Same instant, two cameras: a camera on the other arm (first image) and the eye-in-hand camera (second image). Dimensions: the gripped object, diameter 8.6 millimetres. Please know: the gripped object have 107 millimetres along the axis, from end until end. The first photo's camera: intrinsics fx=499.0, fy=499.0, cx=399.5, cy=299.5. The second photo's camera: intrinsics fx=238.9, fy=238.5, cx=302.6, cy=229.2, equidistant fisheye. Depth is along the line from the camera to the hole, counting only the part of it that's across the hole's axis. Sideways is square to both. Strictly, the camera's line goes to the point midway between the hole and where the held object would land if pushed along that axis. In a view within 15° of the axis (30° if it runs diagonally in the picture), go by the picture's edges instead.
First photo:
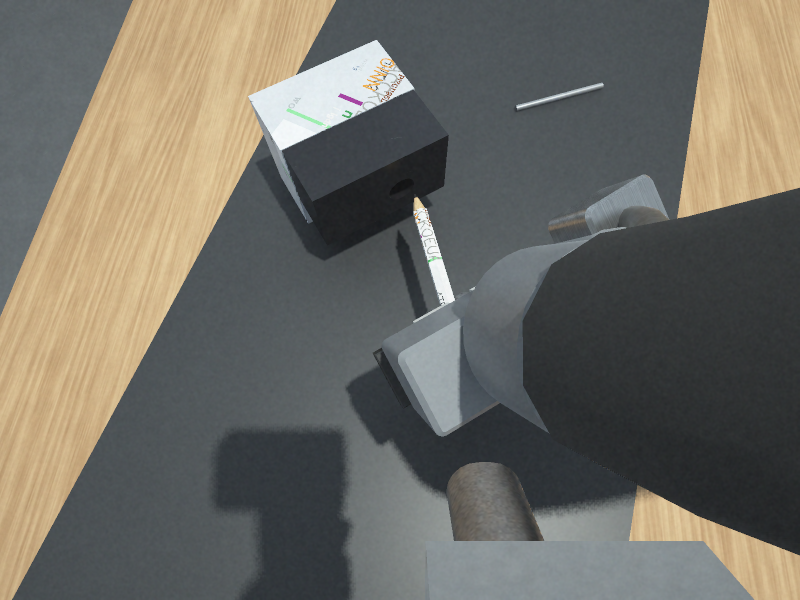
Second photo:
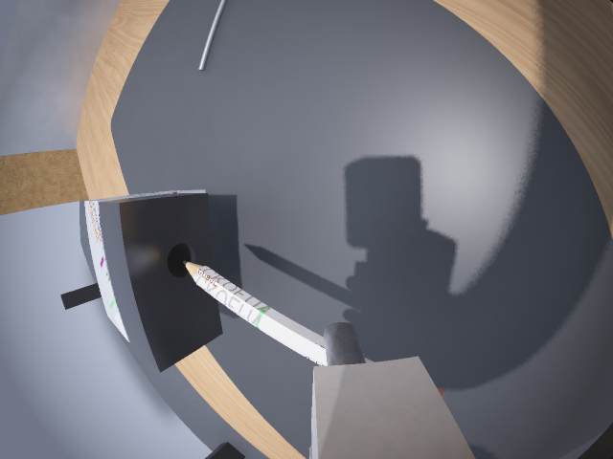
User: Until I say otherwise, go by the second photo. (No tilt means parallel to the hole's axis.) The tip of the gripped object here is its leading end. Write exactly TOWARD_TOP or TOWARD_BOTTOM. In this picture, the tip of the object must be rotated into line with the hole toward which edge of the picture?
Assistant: TOWARD_BOTTOM
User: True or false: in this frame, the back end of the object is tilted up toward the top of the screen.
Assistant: False
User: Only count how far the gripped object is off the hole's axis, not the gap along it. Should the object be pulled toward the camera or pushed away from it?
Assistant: pushed
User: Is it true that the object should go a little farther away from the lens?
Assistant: Yes
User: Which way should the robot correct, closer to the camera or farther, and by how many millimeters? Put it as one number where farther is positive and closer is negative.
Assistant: +5.8 mm
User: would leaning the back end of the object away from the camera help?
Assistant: no
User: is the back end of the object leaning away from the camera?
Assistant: yes
